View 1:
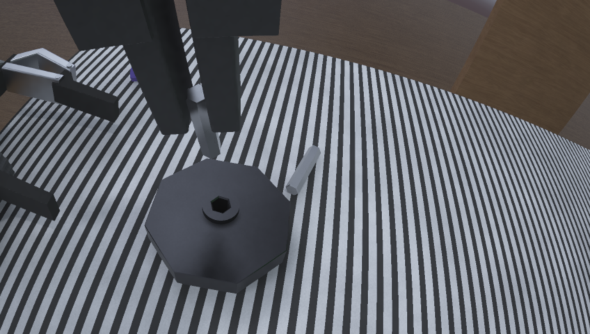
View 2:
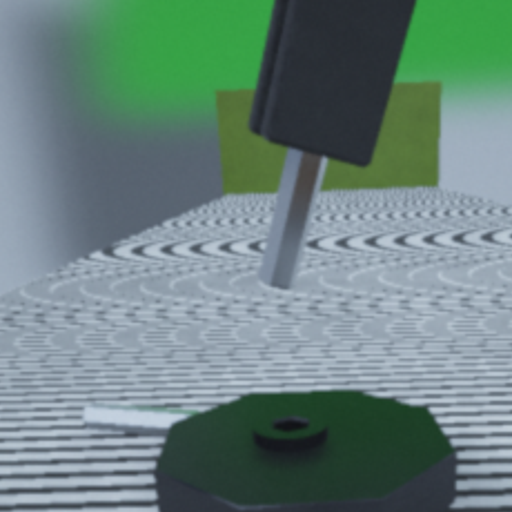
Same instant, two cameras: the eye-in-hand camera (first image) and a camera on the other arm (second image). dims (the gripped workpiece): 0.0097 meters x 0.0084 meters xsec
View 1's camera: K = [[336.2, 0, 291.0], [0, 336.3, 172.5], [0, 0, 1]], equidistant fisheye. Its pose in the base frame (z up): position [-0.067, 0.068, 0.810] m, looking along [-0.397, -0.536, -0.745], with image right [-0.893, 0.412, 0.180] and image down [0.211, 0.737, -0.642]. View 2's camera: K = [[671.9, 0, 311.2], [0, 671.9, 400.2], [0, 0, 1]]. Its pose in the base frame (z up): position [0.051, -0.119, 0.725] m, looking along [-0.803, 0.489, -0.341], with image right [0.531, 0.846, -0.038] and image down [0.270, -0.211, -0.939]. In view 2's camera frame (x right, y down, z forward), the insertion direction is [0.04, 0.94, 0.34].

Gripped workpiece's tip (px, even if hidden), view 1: (211, 150)
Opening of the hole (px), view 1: (220, 204)
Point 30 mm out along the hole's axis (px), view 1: (221, 169)
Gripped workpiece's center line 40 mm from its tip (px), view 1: (199, 99)
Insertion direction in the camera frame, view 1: [-0.18, 0.64, 0.75]
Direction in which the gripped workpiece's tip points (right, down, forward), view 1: [-0.09, 0.41, 0.91]
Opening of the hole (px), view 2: (290, 423)
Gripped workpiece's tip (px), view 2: (276, 283)
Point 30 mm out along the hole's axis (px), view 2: (284, 318)
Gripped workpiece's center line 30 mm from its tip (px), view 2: (306, 161)
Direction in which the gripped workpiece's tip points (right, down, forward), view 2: [-0.26, 0.89, 0.38]
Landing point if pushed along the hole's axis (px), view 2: (284, 431)
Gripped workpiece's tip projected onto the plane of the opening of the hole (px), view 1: (211, 200)
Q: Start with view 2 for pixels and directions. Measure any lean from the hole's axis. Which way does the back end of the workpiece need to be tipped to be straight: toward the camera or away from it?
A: The back end needs to be tipped away from the camera.
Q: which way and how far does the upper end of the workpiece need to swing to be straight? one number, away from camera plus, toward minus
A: +4°
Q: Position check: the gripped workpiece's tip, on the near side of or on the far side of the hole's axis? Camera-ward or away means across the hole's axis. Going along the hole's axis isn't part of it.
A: Near side
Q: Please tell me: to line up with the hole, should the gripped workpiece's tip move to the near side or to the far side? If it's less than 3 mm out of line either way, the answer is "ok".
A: Far side
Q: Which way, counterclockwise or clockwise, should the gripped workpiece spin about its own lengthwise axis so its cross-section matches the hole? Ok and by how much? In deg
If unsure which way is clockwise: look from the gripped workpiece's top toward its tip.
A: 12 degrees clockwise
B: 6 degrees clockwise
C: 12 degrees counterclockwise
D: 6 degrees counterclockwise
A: C
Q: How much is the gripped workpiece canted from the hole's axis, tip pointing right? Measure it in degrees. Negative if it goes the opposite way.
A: -17
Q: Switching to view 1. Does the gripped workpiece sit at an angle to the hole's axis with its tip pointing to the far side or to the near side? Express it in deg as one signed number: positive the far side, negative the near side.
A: +16
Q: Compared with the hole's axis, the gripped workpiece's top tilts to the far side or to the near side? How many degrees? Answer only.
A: Near side, 16 degrees
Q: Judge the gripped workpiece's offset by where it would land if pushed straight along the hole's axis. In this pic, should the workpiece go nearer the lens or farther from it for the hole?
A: Nearer
